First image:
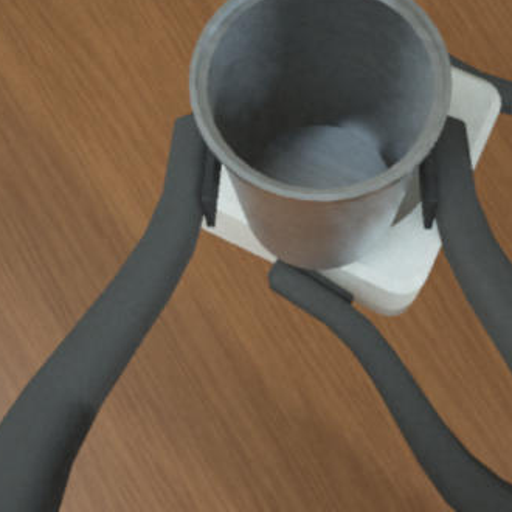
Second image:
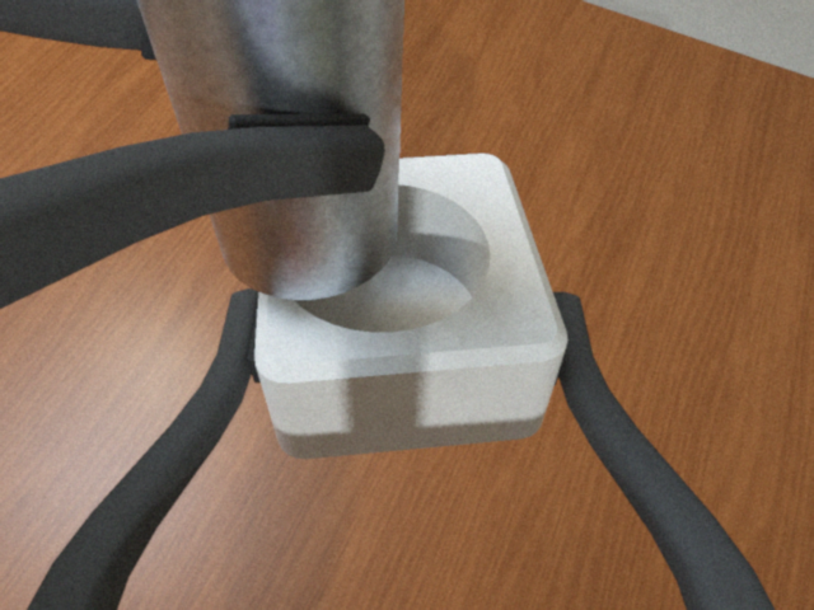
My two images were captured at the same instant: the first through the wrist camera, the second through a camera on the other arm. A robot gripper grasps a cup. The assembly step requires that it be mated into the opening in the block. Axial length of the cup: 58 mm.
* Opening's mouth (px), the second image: (383, 249)
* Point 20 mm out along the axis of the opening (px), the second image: (381, 172)
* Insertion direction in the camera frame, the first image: [-0.01, 0.39, 0.92]
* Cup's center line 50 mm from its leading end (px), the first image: (320, 97)
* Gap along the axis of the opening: 6 mm
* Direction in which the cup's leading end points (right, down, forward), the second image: [-0.01, 0.66, 0.75]

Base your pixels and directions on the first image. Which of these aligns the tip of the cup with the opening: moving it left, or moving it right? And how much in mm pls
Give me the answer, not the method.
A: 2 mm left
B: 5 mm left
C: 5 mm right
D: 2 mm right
C
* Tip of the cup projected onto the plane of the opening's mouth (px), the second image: (313, 258)
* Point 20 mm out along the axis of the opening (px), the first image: (345, 113)
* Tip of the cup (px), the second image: (310, 235)
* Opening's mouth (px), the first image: (342, 148)
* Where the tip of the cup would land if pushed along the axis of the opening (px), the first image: (319, 202)

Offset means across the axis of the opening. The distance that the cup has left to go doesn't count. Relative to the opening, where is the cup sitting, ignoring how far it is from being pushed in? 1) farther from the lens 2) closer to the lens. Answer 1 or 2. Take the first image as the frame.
2

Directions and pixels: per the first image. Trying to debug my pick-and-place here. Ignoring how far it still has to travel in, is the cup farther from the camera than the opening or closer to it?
Closer
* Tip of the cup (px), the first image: (319, 193)
